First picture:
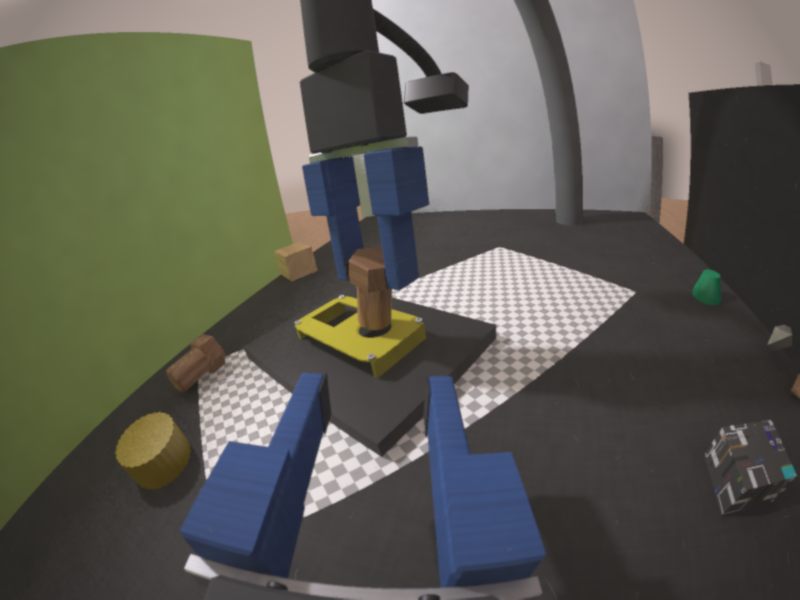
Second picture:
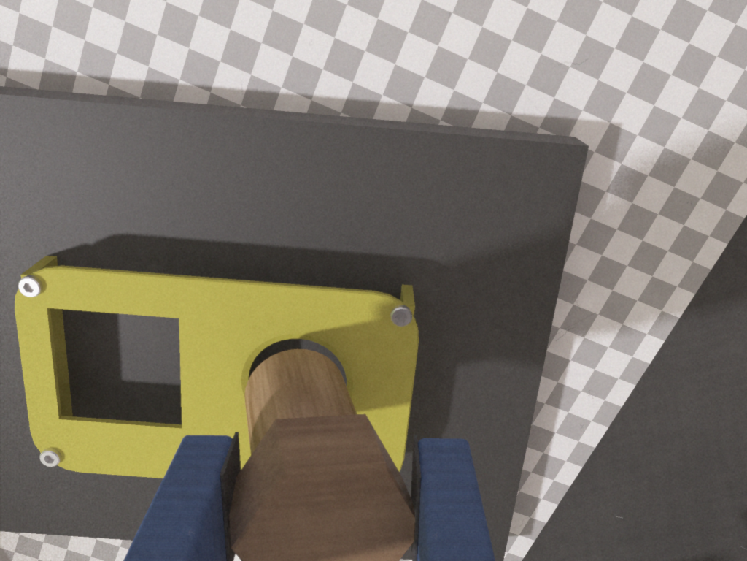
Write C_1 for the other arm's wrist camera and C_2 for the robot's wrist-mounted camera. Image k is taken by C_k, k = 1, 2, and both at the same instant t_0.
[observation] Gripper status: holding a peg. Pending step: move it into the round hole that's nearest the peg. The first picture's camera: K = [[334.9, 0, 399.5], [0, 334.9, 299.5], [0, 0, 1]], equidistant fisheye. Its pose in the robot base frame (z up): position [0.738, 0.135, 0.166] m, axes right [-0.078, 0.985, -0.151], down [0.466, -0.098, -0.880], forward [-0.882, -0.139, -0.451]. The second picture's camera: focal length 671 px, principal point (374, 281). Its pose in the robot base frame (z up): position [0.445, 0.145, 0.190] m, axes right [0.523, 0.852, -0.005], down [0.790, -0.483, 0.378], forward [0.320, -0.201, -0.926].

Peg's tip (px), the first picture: (374, 321)
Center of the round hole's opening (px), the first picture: (374, 327)
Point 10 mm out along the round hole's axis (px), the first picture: (372, 316)
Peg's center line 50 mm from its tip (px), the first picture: (374, 265)
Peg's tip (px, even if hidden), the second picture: (294, 390)
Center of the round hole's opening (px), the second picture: (297, 384)
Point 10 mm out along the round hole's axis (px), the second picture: (292, 404)
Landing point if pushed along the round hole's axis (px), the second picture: (296, 380)
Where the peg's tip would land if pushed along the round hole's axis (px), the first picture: (375, 326)

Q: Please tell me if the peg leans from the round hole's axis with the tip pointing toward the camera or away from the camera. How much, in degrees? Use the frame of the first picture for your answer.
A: Away, 10°

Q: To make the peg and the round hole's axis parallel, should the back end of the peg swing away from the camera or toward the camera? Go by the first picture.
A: Away

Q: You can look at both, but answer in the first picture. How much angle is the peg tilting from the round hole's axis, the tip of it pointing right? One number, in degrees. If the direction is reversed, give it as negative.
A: -10

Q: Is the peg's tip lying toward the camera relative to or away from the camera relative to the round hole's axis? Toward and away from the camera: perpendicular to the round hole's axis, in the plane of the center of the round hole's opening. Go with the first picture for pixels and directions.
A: Away

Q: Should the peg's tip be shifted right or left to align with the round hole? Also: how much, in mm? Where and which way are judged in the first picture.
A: Left, 0.8 mm

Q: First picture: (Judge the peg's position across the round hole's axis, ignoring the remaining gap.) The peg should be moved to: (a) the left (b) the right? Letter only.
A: a

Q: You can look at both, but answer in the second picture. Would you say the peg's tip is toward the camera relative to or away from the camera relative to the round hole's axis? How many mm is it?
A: Toward, 1.2 mm

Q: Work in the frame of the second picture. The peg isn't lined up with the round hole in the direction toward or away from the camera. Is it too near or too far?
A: Too near
